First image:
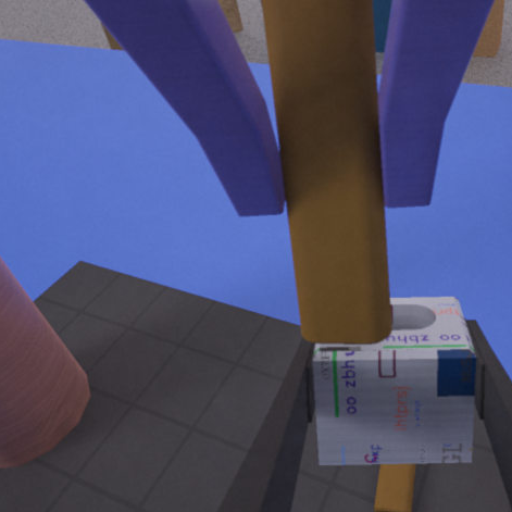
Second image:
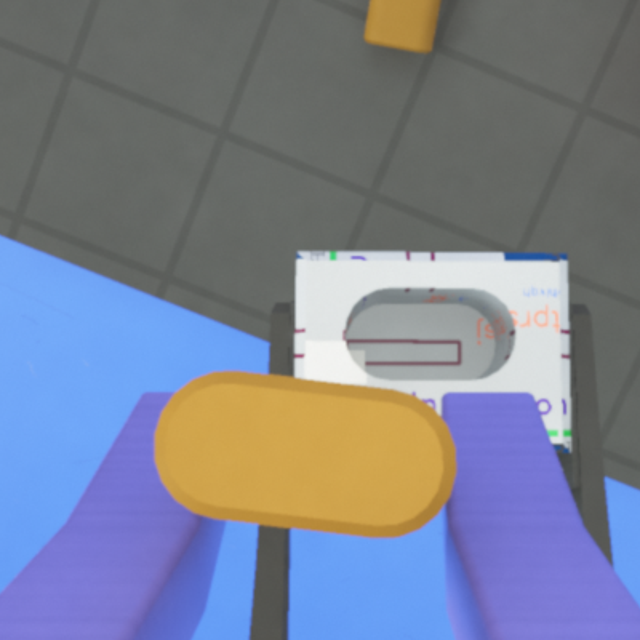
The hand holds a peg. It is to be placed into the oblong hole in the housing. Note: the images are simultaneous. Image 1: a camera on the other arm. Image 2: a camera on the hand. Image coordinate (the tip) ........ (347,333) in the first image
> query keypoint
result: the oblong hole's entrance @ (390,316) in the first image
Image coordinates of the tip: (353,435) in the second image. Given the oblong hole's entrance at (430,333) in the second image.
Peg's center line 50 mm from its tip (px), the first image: (328,122)
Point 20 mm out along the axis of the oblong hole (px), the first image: (389,246)
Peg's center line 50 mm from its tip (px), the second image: (328,444)
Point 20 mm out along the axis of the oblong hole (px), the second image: (440,322)
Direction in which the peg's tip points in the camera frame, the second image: [0.00, 0.16, 0.99]
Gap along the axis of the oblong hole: 4 mm
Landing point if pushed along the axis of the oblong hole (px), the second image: (353,435)
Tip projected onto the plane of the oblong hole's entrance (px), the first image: (347,348)
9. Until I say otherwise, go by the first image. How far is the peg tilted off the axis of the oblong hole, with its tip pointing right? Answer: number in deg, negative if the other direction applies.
2
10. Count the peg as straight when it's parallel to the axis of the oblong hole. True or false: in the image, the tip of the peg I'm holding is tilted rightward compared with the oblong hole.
True
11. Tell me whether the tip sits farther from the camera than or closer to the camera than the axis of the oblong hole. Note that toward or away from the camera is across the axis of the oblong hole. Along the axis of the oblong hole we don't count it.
Closer
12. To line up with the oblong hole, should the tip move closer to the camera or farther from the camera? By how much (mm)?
Farther, 14 mm
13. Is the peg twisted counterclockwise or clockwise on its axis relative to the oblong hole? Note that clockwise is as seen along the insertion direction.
Clockwise
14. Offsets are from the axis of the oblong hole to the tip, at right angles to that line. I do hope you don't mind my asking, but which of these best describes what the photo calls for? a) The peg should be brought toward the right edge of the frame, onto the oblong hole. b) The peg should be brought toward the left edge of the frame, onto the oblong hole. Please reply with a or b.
a
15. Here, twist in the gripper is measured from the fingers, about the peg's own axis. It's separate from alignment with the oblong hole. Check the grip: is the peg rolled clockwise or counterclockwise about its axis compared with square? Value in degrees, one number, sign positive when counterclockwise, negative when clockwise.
-7
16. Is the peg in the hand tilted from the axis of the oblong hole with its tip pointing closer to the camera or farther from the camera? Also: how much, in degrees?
0°
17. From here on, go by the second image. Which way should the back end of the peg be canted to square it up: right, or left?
It should be canted right.
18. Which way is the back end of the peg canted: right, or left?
It's canted left.
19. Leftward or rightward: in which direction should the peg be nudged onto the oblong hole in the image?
Rightward
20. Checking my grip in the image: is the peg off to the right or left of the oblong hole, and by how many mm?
Left, 11 mm
